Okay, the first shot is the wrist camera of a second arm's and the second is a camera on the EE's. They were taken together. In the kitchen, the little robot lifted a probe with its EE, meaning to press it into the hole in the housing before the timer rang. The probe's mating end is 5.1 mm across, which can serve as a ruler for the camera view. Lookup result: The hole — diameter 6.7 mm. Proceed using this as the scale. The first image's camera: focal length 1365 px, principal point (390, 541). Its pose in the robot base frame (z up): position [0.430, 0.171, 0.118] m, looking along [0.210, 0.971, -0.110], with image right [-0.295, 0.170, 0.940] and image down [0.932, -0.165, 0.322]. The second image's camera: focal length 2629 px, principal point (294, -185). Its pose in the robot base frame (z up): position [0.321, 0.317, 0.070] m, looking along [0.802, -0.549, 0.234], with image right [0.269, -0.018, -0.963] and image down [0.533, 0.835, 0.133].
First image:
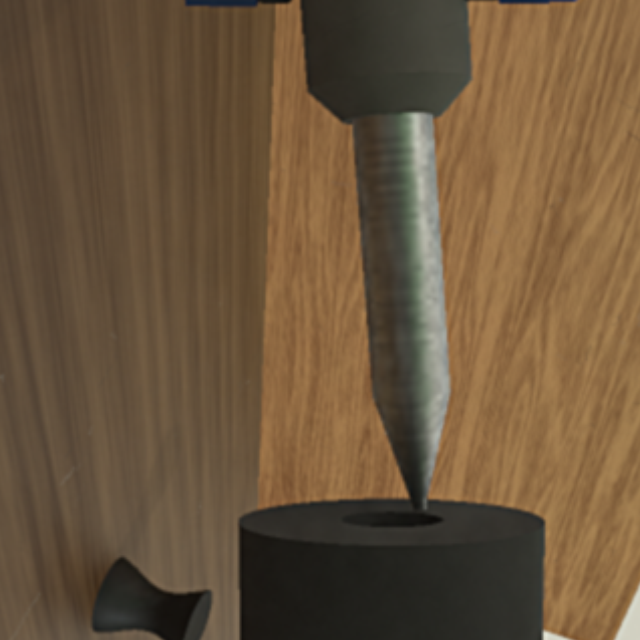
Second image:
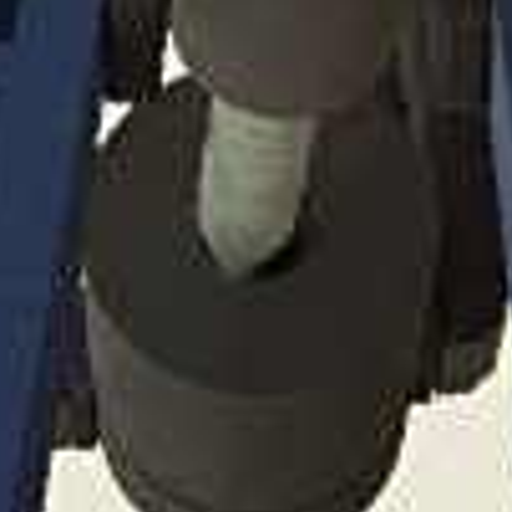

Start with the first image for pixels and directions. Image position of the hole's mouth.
(391, 519)
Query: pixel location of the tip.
(419, 509)
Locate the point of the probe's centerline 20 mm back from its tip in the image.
(397, 201)
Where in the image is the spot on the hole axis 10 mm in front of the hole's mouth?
(392, 362)
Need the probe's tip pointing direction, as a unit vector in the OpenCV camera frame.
[0.07, 0.98, 0.19]
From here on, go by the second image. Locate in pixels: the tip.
(233, 277)
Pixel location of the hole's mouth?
(259, 220)
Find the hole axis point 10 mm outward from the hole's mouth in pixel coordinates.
(262, 137)
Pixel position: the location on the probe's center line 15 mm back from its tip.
(258, 144)
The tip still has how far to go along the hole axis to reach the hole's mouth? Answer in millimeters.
0.2 mm
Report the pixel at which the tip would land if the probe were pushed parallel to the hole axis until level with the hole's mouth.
(233, 278)
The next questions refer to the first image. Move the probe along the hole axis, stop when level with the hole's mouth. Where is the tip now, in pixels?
(419, 512)
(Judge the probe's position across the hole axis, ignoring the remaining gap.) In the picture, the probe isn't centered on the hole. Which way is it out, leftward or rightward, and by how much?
Rightward, 1.8 mm
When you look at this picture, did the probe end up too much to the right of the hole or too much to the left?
right
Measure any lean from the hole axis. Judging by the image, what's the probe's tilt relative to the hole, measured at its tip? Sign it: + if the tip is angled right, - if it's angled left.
4°
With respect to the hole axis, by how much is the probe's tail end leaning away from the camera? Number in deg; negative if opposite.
-1
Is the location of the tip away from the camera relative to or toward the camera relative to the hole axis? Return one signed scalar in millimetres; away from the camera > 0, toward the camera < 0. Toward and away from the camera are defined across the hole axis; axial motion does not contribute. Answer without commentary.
3.2
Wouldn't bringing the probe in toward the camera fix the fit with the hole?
Yes
